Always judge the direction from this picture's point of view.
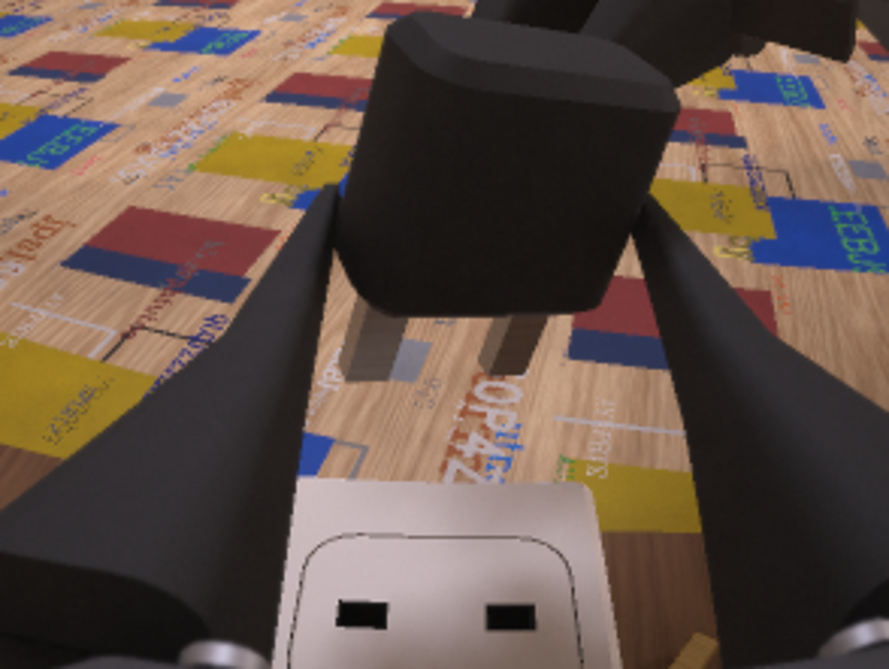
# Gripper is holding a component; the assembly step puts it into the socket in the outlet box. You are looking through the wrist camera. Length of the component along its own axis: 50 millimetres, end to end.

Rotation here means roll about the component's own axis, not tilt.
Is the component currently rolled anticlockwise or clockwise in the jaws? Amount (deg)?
22° anticlockwise

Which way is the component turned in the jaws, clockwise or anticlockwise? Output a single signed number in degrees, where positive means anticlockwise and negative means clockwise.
22

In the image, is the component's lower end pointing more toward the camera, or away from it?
Away
